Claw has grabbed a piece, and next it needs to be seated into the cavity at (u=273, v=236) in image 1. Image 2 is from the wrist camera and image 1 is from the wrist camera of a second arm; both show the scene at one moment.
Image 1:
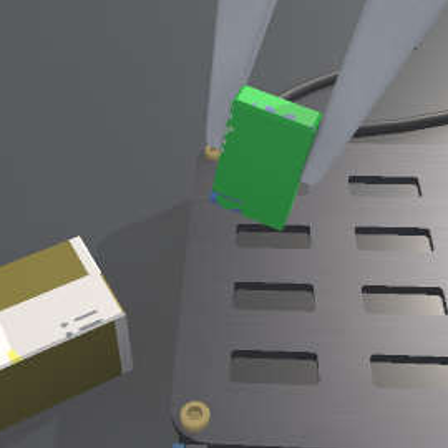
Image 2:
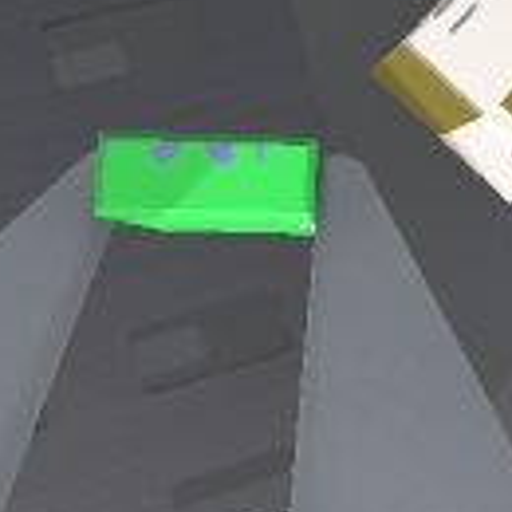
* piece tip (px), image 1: (249, 208)
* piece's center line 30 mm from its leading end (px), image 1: (277, 108)
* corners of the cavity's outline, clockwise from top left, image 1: (236, 223), (309, 225), (311, 249), (235, 247)
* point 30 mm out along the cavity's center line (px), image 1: (275, 146)
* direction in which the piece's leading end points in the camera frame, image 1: [-0.15, 0.75, 0.65]
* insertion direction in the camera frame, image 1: [0.04, 0.79, 0.61]
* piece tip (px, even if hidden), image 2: (242, 200)
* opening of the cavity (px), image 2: (210, 339)
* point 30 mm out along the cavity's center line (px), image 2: (232, 355)
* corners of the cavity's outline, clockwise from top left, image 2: (126, 329), (274, 285), (292, 349), (144, 396)
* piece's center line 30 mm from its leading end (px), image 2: (205, 176)
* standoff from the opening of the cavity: 23.7 mm
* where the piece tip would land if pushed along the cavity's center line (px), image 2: (224, 213)
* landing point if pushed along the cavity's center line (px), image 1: (249, 279)
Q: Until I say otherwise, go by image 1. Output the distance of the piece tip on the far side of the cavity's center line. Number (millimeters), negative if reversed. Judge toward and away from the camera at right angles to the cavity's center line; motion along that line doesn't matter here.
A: -14.9
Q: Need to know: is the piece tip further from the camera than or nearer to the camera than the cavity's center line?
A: nearer
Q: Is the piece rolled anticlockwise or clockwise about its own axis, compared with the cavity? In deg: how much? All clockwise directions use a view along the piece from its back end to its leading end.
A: clockwise, 18 degrees
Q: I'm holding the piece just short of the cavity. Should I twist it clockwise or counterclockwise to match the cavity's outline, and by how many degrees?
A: Counterclockwise, 18 degrees.
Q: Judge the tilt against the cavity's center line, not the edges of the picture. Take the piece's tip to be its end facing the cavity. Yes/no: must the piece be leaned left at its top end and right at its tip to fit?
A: yes
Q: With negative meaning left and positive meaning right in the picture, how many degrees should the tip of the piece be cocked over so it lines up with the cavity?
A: 11°
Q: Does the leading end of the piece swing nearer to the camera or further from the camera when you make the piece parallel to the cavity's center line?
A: nearer
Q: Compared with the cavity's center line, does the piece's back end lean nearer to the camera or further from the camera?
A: nearer
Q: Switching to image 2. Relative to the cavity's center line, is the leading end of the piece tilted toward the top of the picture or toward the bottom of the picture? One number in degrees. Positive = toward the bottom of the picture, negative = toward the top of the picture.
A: -1
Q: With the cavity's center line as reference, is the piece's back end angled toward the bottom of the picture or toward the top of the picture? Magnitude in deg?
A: down, 1 degree
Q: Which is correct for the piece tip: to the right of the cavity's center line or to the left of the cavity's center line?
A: right
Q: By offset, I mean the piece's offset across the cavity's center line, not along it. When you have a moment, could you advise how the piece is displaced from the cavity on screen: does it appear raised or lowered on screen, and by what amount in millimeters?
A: Raised, 15.9 mm
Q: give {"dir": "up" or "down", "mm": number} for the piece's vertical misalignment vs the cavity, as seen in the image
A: {"dir": "up", "mm": 15.9}
